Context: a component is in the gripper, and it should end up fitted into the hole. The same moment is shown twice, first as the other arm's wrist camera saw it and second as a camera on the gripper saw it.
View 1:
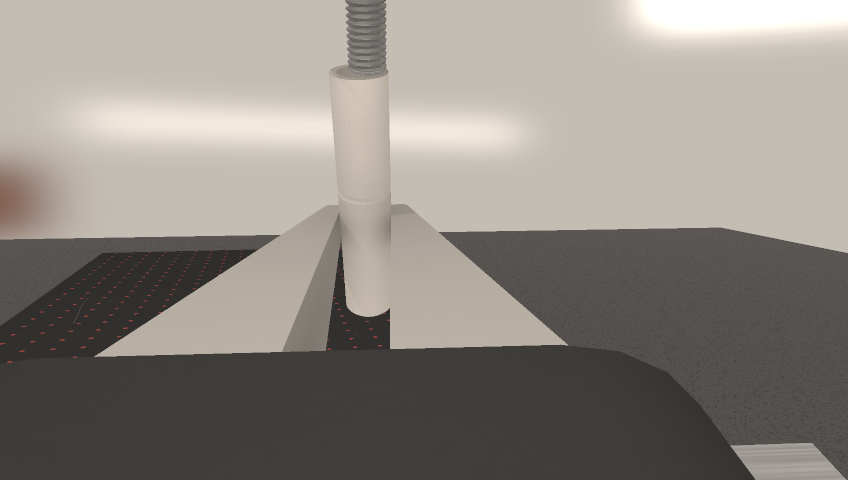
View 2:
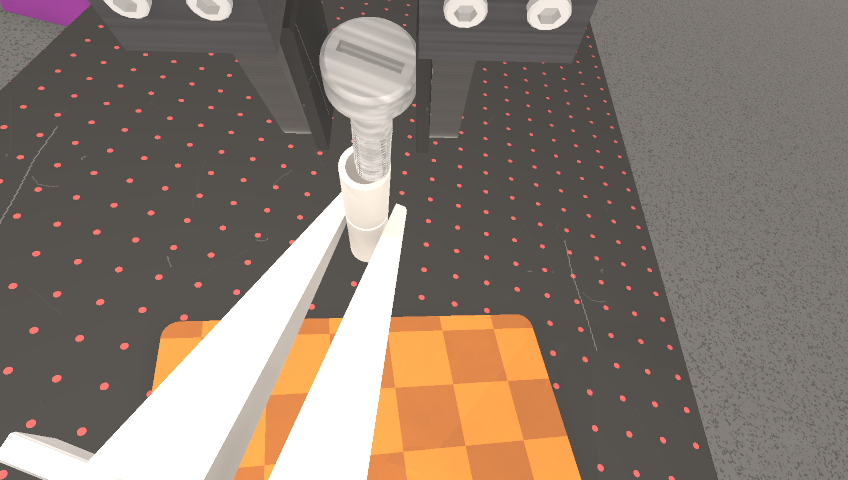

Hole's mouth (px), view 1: x=358, y=71
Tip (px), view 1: x=367, y=68
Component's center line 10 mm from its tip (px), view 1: x=366, y=17
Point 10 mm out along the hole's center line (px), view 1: x=356, y=19
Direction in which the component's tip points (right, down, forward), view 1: [-0.04, 0.81, 0.58]
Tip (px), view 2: x=372, y=165
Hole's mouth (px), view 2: x=364, y=166
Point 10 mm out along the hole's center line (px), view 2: x=363, y=145
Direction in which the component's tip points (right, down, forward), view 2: [-0.08, 0.25, 0.96]
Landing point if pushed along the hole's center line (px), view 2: x=372, y=166
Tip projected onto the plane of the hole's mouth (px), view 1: x=367, y=70
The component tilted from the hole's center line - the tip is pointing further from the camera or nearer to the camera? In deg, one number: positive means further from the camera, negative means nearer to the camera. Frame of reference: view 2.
4
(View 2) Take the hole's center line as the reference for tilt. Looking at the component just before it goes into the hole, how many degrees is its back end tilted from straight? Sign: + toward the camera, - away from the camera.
+4°
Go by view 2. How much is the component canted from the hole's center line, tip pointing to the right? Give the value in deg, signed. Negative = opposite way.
0
